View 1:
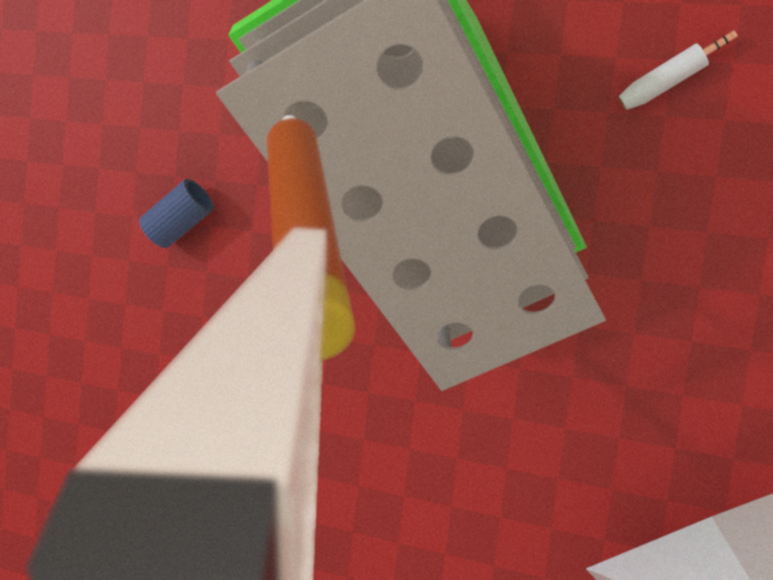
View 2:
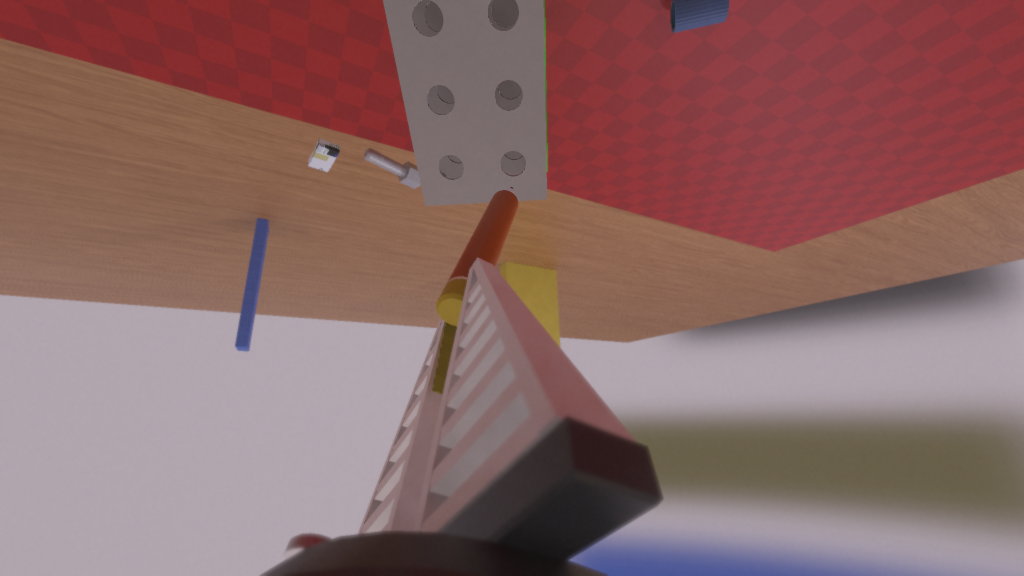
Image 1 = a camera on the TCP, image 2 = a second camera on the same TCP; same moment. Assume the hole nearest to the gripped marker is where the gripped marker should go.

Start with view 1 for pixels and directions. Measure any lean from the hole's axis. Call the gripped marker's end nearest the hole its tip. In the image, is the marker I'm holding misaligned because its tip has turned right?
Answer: No

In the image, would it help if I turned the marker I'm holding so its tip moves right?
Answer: Yes

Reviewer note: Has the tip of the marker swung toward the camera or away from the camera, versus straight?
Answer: The tip has swung 4.8° away from the camera.

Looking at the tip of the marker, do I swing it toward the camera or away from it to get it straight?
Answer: Toward

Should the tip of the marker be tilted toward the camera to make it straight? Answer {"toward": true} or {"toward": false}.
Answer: {"toward": true}

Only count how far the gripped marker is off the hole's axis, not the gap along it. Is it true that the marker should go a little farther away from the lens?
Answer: Yes

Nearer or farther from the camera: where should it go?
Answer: farther

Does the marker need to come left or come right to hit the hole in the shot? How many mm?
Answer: Right, 4 mm

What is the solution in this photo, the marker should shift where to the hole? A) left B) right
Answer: B

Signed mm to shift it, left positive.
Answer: -4 mm
